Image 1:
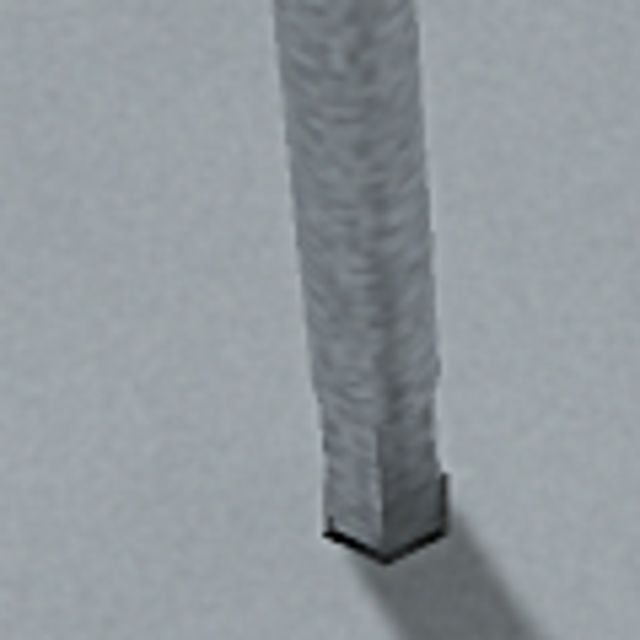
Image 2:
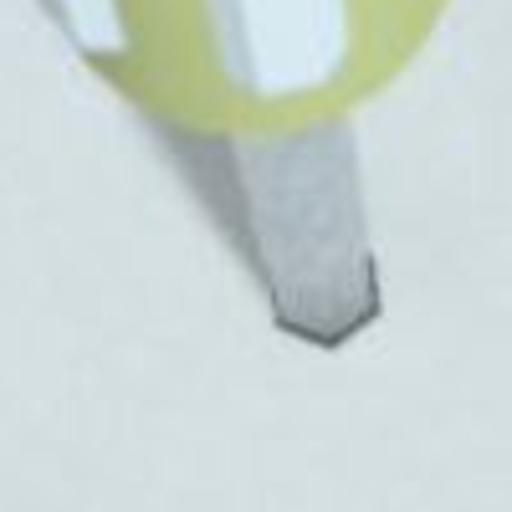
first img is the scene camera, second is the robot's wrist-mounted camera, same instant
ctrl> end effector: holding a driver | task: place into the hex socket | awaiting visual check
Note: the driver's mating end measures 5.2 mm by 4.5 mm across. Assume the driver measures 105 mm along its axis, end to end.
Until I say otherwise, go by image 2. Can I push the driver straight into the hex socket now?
Yes. It's lined up and straight, so push it straight in.
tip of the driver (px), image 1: x=386, y=505
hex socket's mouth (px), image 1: x=386, y=505
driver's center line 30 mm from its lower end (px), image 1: x=349, y=65
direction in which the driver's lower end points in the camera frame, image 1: [-0.01, 0.50, 0.87]
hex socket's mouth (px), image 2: x=324, y=290
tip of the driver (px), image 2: x=324, y=288
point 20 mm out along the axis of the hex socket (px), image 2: x=300, y=174
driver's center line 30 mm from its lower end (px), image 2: x=285, y=98
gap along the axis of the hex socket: 0.2 mm
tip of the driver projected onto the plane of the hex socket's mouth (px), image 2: x=324, y=289
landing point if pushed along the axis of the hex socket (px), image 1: x=386, y=507
